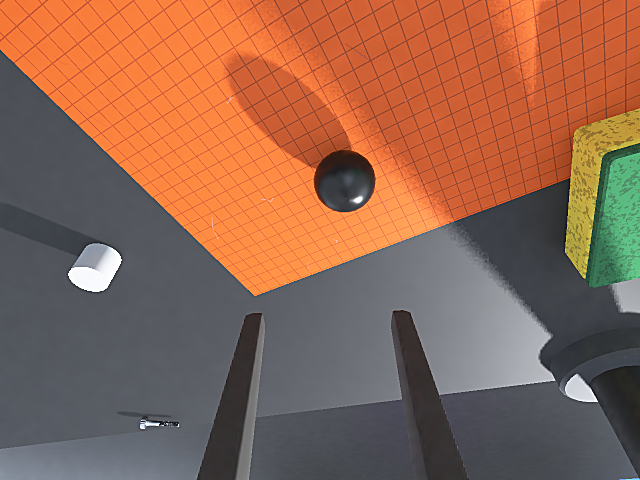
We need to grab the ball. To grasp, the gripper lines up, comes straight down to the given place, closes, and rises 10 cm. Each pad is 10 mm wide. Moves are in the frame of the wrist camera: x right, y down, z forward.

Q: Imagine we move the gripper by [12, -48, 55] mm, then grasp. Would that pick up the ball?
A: No

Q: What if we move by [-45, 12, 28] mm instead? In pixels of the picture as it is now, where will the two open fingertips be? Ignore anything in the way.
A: [163, 335] and [267, 333]

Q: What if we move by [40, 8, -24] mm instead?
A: [401, 367] and [561, 364]

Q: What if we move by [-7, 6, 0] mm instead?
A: [242, 339] and [370, 337]

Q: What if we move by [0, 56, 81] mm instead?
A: [286, 391] and [363, 389]

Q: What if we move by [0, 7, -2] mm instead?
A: [263, 343] and [392, 341]

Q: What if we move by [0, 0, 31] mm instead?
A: [275, 304] and [377, 302]

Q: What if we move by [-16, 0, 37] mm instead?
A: [239, 302] and [337, 300]

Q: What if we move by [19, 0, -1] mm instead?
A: [322, 320] and [450, 318]
